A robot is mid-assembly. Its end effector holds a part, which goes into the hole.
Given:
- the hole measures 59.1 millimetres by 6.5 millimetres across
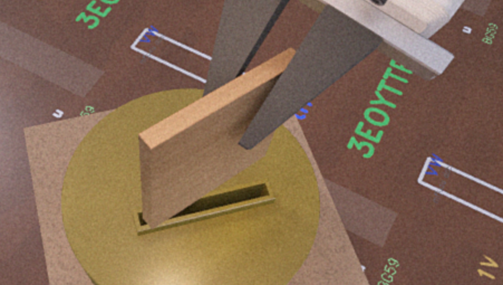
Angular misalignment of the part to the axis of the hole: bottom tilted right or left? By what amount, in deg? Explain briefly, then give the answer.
Bottom at (206, 185)
50 mm back along its center line: (225, 99)
If it were straight, that would be at (217, 103)
The difference has a component of 7.4 px right
At about 3.35 px/mm, that's 7.4 / 3.35 = 2.2 mm
Its back end leans asin(2.2 / 50) = 3° that way, so its bottom points left
=> Left, 3°

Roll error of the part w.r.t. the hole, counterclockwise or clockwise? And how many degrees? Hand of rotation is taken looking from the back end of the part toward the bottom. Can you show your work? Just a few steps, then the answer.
Across its bottom, its midline runs from (201, 180) to (211, 191)
Matched to the hole, that would run from (204, 179) to (208, 192)
So it's rolled about 22° counterclockwise
=> Counterclockwise, 22°

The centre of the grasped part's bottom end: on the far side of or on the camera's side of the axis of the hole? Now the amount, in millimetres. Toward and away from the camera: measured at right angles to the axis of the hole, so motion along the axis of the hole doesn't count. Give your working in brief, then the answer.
Bottom at (206, 185), hole at (204, 204)
Gap along the axis ≈ 16.3 mm
Pushed straight in, it lands at (204, 204)
Its miss has a component of 0.1 px towards the camera
Scale that way ≈ 2.04 px/mm
Offset = 0.1 / 2.04 = 0.0 mm
=> 0.0 mm

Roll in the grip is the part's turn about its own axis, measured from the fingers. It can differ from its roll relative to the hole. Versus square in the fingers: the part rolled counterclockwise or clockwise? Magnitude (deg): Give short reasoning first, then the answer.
Across its bottom, its midline runs from (201, 180) to (211, 191)
Square in the fingers, that would run from (200, 182) to (212, 189)
So it's rolled about 19° clockwise
=> Clockwise, 19°

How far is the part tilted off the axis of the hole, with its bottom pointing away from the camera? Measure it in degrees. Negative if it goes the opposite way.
-2

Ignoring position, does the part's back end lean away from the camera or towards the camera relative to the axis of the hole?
Away
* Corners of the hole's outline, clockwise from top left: (137, 213), (265, 182), (270, 195), (140, 226)
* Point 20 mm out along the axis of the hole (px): (207, 181)
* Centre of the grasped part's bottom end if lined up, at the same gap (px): (206, 185)
